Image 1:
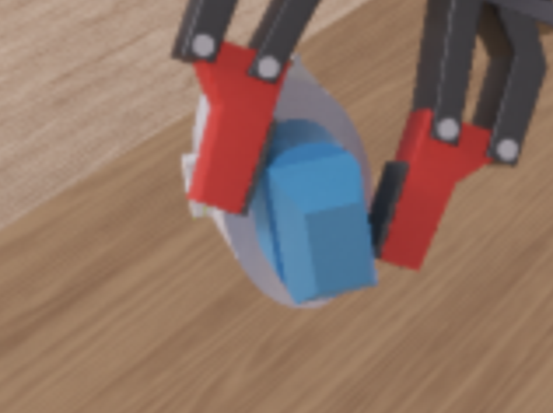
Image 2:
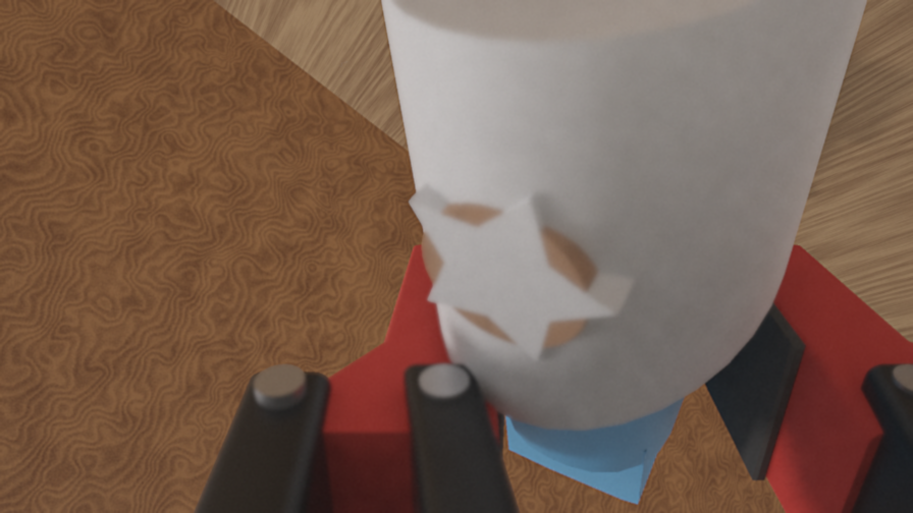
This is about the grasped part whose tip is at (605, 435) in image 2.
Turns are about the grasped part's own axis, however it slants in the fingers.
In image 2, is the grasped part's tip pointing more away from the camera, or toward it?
away
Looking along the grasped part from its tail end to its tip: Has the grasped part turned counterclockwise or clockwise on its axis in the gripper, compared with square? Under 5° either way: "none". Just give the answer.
clockwise
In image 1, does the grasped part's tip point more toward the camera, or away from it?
toward
